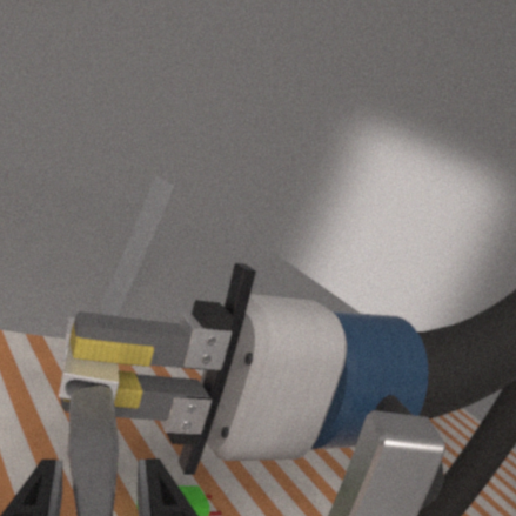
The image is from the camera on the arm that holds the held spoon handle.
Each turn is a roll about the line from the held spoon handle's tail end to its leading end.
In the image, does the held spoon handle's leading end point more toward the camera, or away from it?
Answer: Away

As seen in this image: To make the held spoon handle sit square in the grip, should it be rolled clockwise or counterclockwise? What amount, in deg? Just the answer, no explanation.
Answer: 10° clockwise

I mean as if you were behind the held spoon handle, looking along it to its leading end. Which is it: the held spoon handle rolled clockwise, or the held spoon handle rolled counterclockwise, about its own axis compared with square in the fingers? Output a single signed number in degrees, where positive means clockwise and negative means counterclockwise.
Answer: -10
